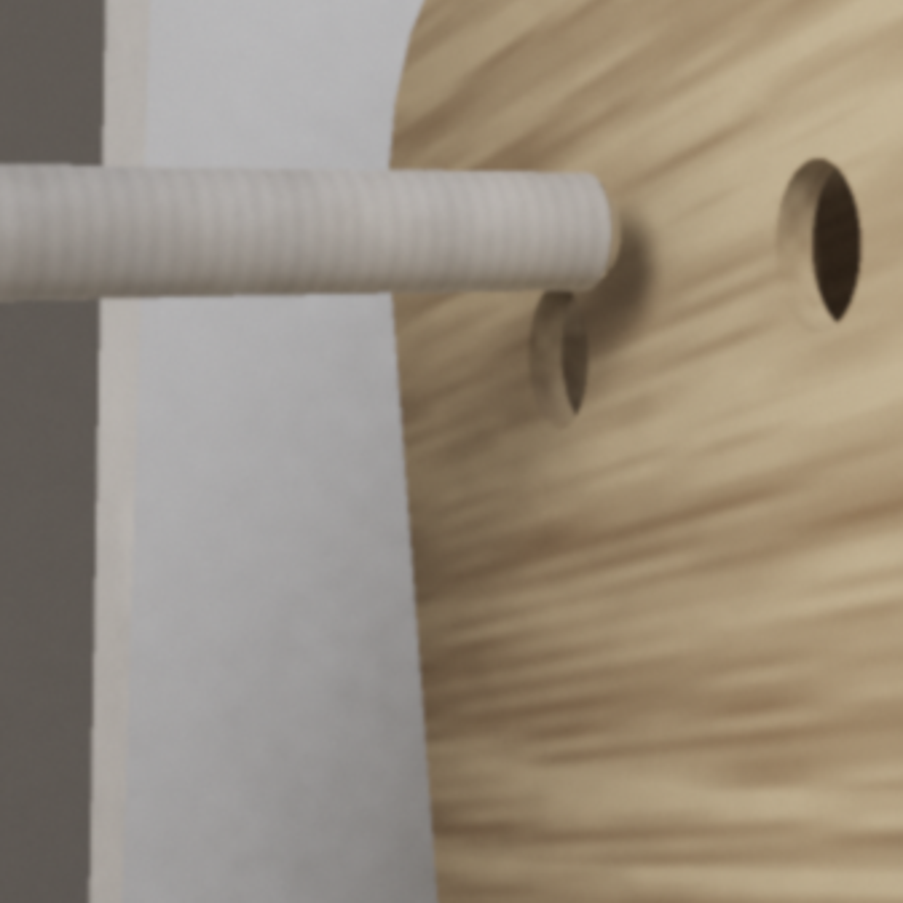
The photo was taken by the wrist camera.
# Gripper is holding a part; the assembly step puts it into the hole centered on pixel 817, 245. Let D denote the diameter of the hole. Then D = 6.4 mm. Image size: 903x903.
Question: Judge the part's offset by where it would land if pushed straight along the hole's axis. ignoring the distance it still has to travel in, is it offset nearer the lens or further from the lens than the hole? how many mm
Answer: further from the lens, 13.2 mm
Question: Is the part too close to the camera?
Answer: No.
